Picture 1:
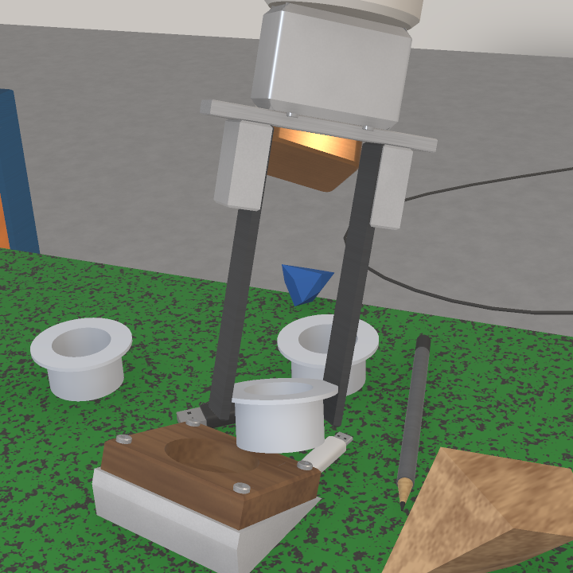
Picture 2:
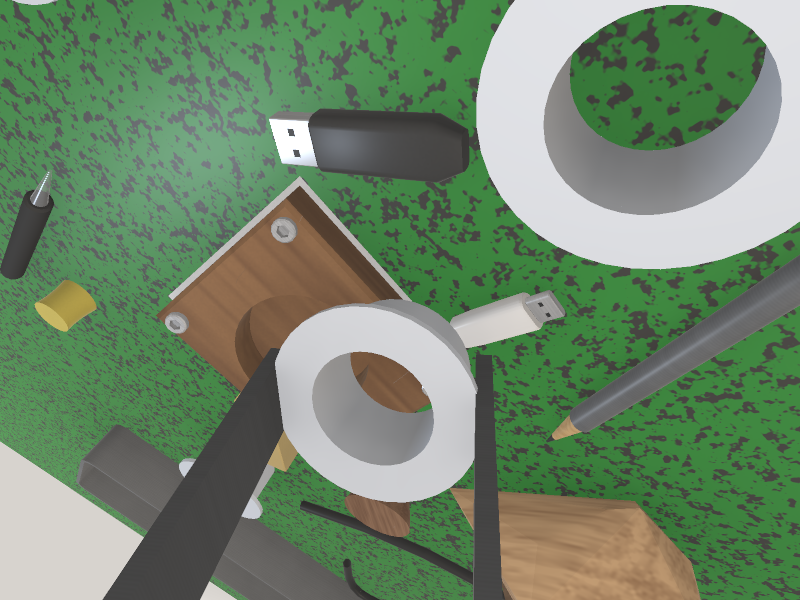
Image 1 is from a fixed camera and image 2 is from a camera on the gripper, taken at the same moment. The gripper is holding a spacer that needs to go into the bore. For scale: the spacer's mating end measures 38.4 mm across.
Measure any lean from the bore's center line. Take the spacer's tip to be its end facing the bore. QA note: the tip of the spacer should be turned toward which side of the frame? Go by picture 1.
Left
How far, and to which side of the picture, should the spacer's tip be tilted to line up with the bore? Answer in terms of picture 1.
12° to the left
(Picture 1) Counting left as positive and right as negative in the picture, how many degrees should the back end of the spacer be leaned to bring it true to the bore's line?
-12°
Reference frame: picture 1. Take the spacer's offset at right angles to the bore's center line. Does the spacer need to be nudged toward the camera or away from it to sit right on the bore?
Toward it
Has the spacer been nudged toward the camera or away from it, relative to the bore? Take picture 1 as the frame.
Away from it
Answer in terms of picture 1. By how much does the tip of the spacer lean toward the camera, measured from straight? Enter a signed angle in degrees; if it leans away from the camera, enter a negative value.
4°
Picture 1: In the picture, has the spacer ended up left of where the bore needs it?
No
